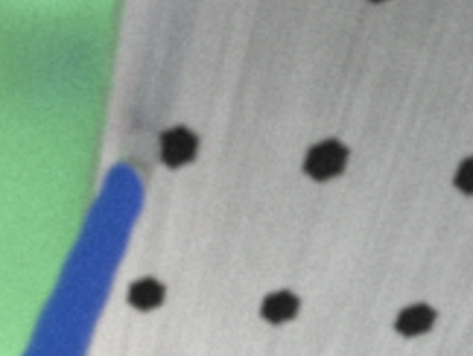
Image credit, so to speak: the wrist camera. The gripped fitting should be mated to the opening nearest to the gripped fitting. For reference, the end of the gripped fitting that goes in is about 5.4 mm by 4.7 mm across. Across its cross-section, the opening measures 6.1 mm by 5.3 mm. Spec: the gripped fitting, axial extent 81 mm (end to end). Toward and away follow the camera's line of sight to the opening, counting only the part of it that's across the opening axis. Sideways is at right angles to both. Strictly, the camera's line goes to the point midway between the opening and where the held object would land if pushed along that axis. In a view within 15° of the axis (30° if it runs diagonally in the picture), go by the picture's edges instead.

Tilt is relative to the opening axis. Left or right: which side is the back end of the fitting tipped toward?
Left
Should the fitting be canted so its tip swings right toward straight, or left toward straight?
Left
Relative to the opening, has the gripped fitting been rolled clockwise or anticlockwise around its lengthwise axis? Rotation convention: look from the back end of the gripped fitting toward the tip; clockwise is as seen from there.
Anticlockwise
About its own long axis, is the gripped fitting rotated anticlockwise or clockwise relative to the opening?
Anticlockwise
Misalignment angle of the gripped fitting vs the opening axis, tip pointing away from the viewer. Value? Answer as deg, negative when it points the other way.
-1
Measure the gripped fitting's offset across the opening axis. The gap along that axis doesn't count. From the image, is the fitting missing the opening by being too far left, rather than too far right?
Yes
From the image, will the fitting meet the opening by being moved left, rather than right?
No
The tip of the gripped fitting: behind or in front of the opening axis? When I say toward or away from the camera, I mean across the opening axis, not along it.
In front
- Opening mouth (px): (176, 147)
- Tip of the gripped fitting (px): (144, 144)
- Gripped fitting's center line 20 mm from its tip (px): (114, 214)
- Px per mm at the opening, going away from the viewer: 6.9
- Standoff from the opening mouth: 1 mm
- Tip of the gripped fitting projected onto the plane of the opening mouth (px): (143, 142)
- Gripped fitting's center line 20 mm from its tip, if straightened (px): (159, 195)
